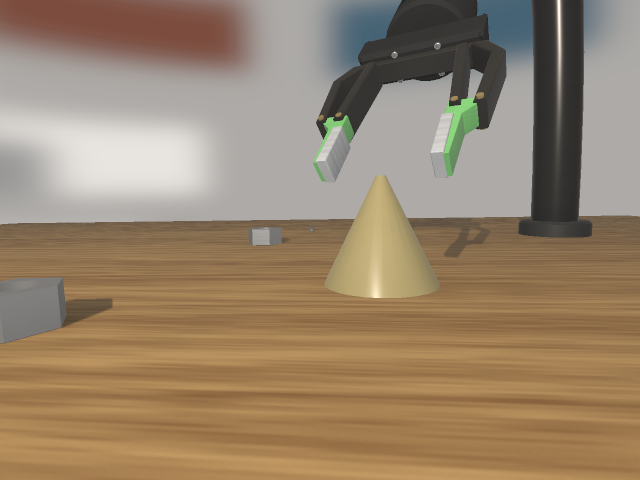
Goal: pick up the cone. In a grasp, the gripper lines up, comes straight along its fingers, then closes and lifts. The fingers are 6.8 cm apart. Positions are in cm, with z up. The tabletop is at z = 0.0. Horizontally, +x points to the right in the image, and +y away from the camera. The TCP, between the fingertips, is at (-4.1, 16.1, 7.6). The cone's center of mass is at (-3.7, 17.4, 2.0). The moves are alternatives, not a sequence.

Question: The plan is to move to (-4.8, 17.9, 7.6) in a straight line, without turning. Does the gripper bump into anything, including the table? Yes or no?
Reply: No

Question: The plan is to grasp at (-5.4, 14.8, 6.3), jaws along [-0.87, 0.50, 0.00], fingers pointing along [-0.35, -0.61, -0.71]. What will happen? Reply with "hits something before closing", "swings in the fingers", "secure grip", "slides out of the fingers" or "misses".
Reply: misses

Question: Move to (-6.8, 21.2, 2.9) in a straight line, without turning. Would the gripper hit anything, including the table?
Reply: Yes.

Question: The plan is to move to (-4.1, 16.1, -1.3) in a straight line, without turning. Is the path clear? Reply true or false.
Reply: false
